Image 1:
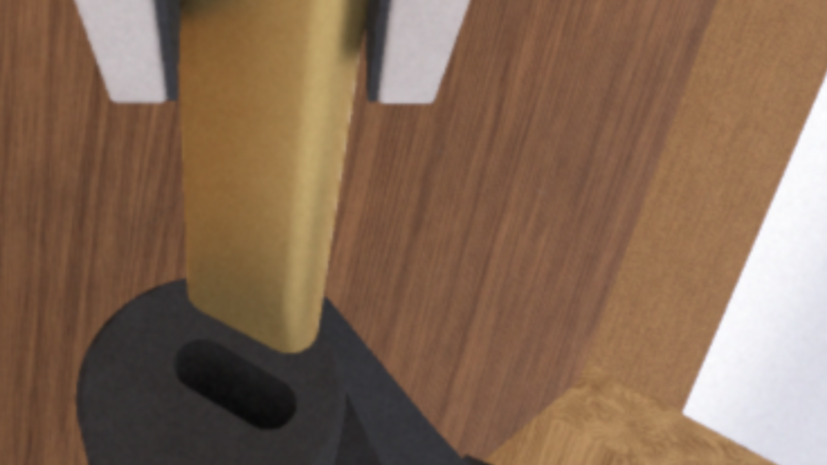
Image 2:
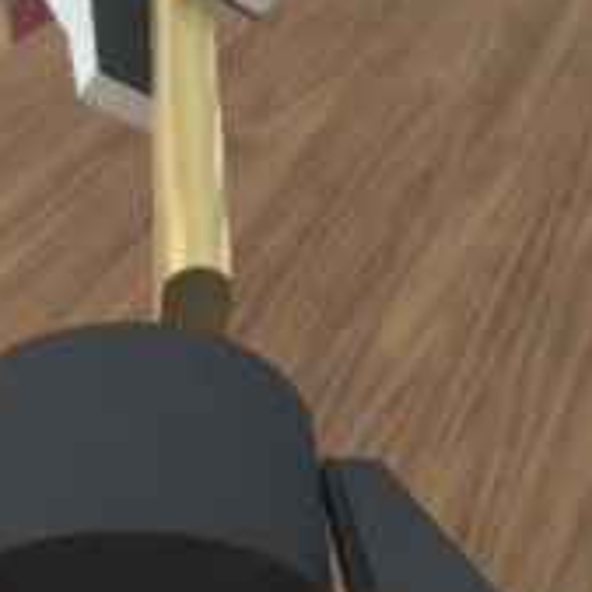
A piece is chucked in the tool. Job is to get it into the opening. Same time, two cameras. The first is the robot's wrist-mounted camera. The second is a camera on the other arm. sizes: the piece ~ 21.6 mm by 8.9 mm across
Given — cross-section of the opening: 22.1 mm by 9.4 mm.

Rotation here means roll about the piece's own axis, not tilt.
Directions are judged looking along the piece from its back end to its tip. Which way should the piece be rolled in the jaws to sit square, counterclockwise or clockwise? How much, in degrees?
30° counterclockwise
